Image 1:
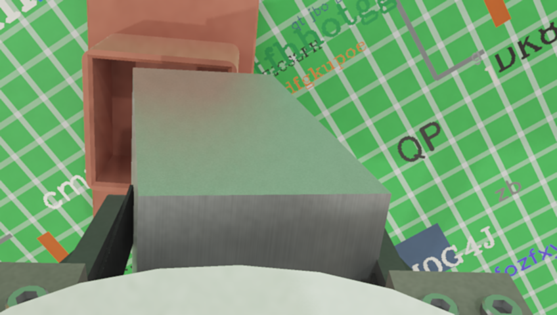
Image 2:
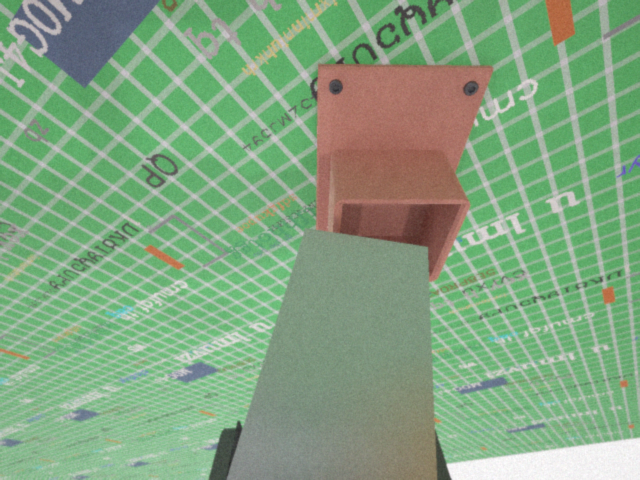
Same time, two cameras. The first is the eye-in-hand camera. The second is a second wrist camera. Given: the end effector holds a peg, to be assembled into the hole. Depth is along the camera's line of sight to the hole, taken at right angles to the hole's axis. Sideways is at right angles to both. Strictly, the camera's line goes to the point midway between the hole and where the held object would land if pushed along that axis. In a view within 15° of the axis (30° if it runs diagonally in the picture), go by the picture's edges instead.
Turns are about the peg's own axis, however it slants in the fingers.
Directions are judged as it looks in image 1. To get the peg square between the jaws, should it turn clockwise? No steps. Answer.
No

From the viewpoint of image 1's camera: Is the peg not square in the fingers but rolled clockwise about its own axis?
Yes

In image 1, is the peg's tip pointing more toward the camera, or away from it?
Away

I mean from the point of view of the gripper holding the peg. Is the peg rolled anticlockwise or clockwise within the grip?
Clockwise

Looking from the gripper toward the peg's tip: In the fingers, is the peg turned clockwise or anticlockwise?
Clockwise

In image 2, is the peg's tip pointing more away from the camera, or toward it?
Away
